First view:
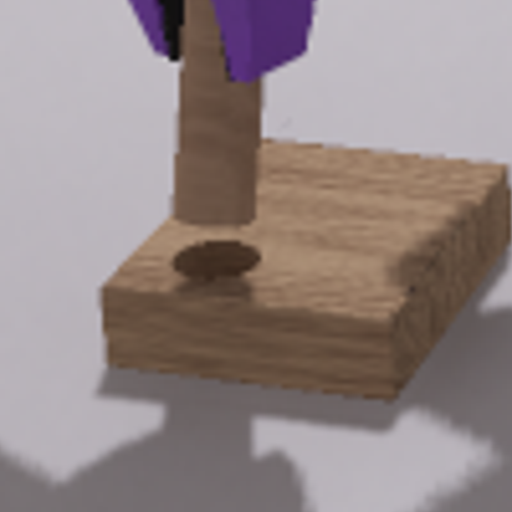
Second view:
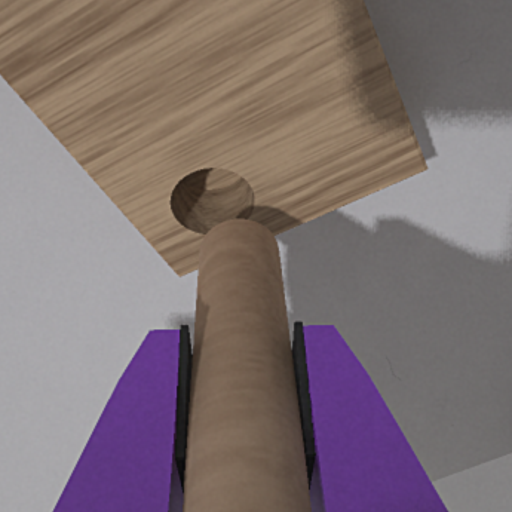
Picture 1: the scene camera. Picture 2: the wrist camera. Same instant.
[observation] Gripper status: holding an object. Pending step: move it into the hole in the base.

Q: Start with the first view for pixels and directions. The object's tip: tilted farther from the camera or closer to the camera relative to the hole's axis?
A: Closer
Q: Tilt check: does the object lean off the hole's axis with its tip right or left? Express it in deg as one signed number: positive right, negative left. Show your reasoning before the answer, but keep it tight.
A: Tip at (213, 216)
20 mm back along its center line: (221, 90)
If it were straight, that would be at (203, 97)
The difference has a component of 18.2 px right
At about 6.65 px/mm, that's 18.2 / 6.65 = 2.7 mm
Its tail end leans asin(2.7 / 20) = 8° that way, so its tip points left
Answer: -8
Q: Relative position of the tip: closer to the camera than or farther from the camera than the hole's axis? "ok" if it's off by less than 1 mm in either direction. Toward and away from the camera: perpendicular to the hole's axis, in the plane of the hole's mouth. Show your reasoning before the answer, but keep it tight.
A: The first view: tip at (213, 216), hole at (215, 260)
The second view: tip at (239, 254), hole at (212, 203)
Let g be the gap along the axis, d the offset away from the first view's camera, and s the offset to the right in the first view
s ≈ 0.2 mm
In the first view it looks 6.7 mm out along the axis: 0.9 g + 0.44 d = 6.7
In the second view it looks 3.8 mm across the axis (right is positive): -0.79 d + 0.61 s = 3.8
Solving: g = 9.7 mm, d = -4.7 mm
Answer: Closer
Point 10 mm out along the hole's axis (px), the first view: (211, 202)
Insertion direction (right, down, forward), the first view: [0.02, 0.92, 0.40]
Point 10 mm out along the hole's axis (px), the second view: (214, 243)
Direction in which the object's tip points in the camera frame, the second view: [0.00, -0.60, 0.80]
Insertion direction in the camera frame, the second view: [-0.05, -0.75, 0.66]
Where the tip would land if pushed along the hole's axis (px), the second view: (235, 214)
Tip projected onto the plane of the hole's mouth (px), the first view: (218, 273)
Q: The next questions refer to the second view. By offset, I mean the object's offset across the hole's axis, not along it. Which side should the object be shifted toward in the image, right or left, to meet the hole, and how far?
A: Left, 3.7 mm
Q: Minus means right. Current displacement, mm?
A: -3.7 mm
